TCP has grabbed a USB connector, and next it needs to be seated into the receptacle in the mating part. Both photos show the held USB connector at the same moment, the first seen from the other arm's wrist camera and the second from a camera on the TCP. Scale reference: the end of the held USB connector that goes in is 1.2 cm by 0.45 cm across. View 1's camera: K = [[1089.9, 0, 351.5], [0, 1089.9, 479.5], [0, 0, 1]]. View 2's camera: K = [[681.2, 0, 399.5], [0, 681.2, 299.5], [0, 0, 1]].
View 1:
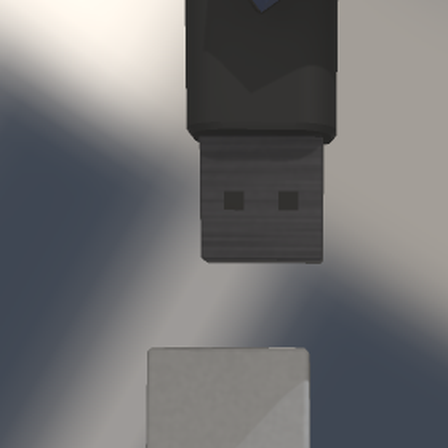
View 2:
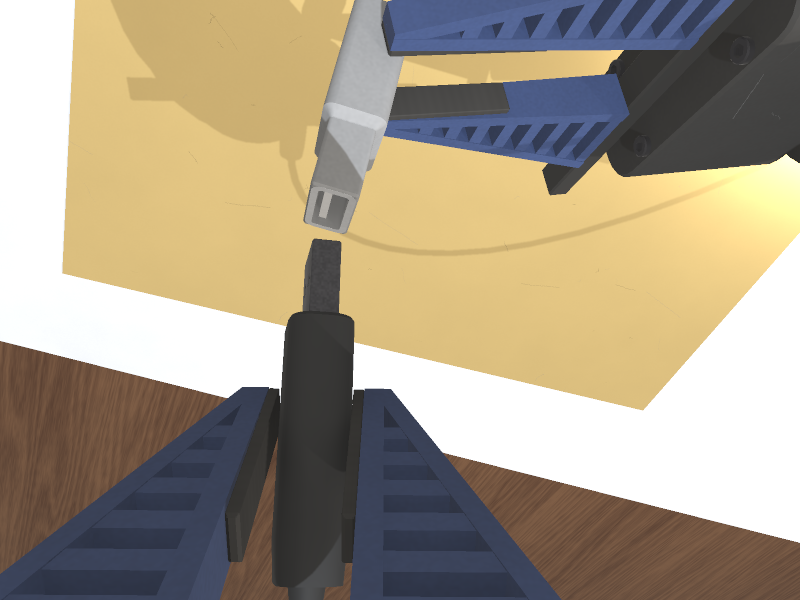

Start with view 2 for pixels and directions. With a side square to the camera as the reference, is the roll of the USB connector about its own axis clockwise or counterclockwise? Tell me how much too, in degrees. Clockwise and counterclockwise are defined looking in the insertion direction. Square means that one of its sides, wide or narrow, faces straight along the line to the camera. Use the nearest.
Clockwise, 6°
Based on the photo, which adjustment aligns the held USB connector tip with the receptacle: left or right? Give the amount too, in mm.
Left, 0.8 mm
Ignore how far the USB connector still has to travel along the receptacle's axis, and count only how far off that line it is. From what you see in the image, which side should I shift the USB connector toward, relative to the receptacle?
The left
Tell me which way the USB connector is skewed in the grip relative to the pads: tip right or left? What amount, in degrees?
0°
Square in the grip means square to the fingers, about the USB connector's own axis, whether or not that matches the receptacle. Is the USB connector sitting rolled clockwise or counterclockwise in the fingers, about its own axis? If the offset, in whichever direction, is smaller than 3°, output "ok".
Clockwise
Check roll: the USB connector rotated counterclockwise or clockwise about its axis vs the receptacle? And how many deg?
Clockwise, 1°
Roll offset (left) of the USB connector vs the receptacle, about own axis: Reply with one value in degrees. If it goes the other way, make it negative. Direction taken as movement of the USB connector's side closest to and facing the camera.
-1
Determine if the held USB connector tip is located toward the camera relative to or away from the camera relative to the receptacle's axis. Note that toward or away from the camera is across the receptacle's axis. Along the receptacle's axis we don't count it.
Toward
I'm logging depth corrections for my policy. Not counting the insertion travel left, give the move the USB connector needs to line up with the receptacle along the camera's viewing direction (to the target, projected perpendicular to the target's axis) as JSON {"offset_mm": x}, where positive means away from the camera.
{"offset_mm": 3.2}
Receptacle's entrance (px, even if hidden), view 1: (231, 354)
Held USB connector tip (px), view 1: (263, 261)
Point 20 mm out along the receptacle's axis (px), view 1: (233, 160)
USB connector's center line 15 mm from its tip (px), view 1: (262, 107)
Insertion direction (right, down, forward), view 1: [0.00, 1.00, -0.08]
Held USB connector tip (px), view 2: (322, 253)
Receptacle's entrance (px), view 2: (329, 211)
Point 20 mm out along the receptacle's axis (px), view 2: (300, 318)
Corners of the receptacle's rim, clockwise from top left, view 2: (318, 189), (349, 198), (339, 230), (311, 222)
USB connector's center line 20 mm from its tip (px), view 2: (316, 374)
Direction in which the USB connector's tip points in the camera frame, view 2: [0.01, -0.95, 0.32]
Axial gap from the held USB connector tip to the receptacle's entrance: 9.3 mm
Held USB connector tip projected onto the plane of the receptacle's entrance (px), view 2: (335, 204)
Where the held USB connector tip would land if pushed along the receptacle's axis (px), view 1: (262, 353)
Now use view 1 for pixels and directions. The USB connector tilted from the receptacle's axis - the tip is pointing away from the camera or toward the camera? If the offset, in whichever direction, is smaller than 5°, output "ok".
Away
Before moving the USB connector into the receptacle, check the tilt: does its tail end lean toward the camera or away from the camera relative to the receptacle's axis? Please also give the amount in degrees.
Toward, 11°
